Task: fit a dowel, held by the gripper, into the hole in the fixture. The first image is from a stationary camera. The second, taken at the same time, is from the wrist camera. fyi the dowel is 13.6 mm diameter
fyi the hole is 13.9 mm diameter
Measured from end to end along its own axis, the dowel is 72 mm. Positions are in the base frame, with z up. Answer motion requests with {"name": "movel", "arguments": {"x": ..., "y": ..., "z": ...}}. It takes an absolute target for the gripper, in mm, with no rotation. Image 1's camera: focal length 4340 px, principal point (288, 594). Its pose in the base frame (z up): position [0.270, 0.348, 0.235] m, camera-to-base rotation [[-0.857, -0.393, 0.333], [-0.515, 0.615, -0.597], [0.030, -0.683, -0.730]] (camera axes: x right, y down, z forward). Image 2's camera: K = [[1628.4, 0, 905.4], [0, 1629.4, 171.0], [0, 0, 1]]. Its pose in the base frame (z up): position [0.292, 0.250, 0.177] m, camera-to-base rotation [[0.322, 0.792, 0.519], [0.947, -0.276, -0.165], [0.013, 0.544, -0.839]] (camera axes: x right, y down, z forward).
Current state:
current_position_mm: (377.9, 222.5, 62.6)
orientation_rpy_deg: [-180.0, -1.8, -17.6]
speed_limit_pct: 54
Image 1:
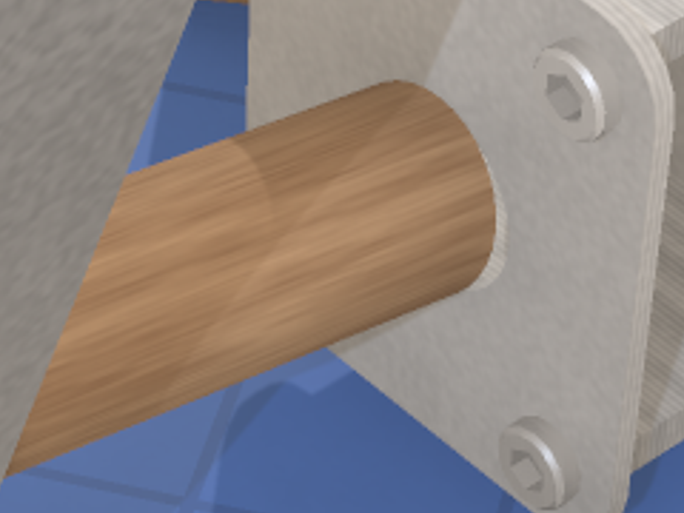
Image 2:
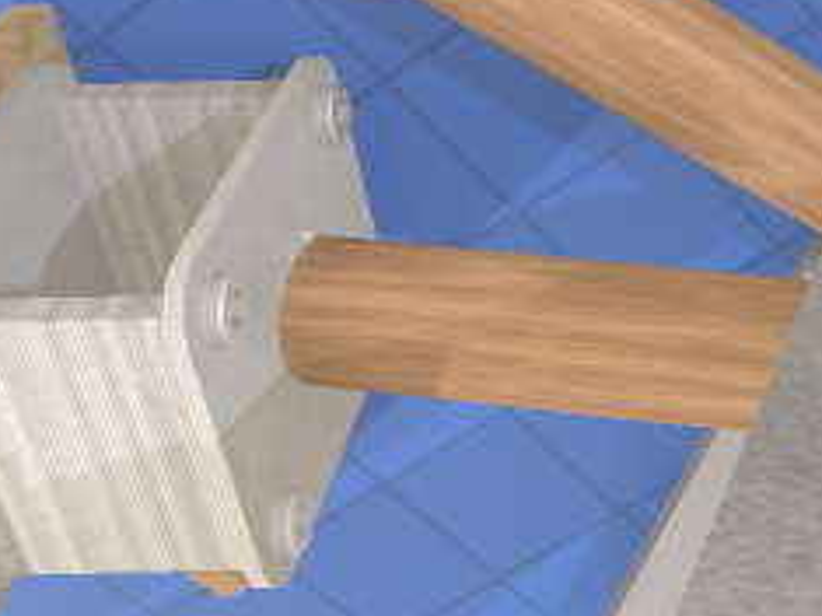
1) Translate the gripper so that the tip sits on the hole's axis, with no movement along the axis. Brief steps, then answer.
Now at (377.9, 222.5, 62.6)
Move by (0.2, -0.1, -0.8)
x: 377.9 + 0.2 = 378.1
y: 222.5 - 0.1 = 222.4
z: 62.6 - 0.8 = 61.8
So: {"name": "movel", "arguments": {"x": 378.1, "y": 222.4, "z": 61.8}}
